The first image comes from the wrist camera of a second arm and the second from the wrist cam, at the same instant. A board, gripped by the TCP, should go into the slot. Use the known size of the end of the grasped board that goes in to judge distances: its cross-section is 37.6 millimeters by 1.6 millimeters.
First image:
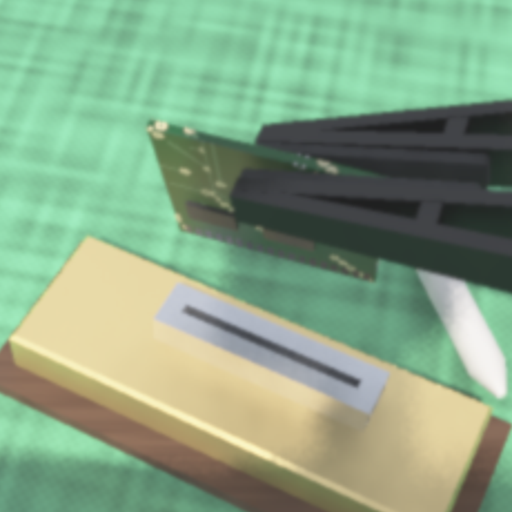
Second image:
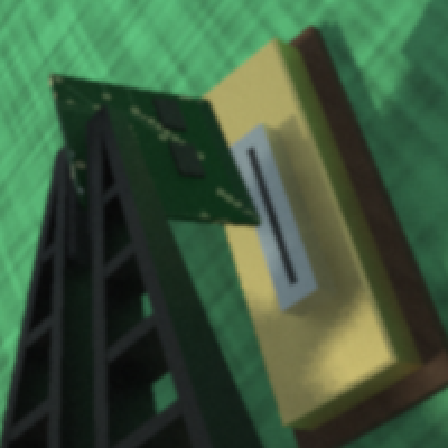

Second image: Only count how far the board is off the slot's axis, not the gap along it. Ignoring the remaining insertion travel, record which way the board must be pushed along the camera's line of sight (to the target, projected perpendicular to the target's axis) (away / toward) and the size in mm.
Away, 1.8 mm
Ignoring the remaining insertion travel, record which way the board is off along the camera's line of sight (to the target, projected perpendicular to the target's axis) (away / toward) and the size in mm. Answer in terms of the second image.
Toward, 1.8 mm
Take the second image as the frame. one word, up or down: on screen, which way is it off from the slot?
up
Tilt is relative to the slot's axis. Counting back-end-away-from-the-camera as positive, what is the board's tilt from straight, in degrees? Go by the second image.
12 degrees
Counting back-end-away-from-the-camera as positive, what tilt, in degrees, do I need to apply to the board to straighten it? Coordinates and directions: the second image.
-12 degrees
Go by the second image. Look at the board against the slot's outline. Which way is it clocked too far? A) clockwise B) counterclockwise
B
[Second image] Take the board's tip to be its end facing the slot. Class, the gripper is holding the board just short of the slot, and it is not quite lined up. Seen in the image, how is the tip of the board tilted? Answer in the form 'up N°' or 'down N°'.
up 14°
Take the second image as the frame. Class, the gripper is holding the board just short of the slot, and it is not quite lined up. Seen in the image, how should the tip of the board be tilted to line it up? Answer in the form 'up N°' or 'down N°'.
down 14°
